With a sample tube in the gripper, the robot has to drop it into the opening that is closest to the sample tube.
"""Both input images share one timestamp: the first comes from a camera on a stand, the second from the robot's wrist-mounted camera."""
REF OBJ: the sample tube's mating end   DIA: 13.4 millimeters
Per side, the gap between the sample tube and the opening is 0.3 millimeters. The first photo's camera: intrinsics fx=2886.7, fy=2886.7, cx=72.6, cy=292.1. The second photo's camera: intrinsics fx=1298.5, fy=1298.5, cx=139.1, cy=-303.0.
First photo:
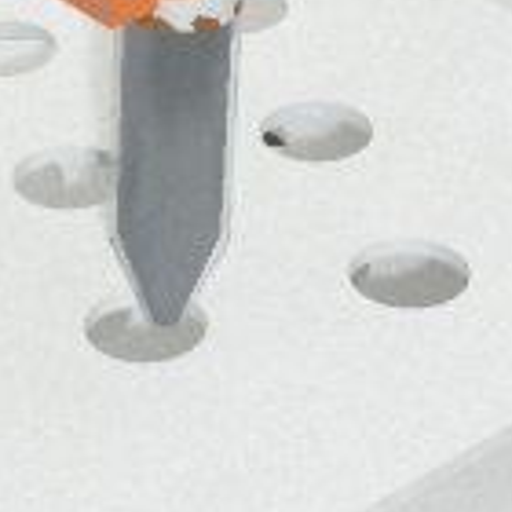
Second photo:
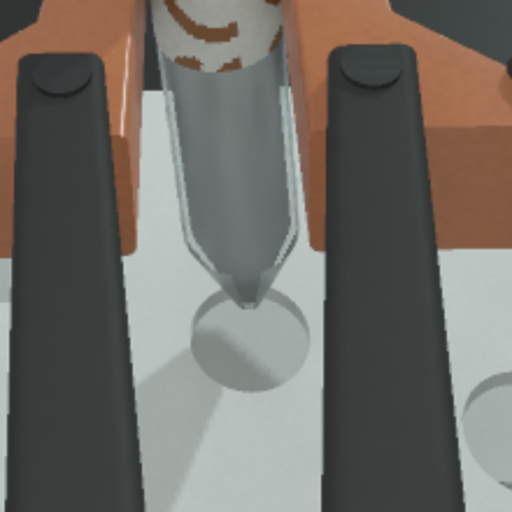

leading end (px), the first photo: (164, 325)
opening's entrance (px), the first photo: (145, 325)
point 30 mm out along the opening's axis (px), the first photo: (139, 99)
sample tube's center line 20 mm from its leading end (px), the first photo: (171, 173)
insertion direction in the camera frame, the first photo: [0.04, 0.81, 0.59]
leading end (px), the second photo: (248, 297)
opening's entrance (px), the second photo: (249, 335)
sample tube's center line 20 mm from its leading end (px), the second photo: (235, 174)
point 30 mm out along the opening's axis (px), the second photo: (244, 148)
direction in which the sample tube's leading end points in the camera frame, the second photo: [0.11, 0.89, 0.45]
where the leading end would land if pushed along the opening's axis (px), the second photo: (248, 309)
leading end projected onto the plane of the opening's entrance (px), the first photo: (164, 339)
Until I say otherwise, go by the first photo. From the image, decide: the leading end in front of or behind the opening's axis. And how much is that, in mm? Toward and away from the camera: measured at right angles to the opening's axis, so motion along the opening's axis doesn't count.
3 mm in front
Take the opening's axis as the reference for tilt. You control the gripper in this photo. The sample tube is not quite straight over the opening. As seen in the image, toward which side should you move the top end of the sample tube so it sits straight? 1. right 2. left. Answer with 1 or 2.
2
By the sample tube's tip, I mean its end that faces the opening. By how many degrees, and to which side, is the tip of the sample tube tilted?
3° to the left
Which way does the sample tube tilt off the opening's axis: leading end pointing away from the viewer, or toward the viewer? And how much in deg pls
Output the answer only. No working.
1° toward
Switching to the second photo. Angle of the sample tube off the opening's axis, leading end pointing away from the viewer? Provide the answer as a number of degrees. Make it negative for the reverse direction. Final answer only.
-1
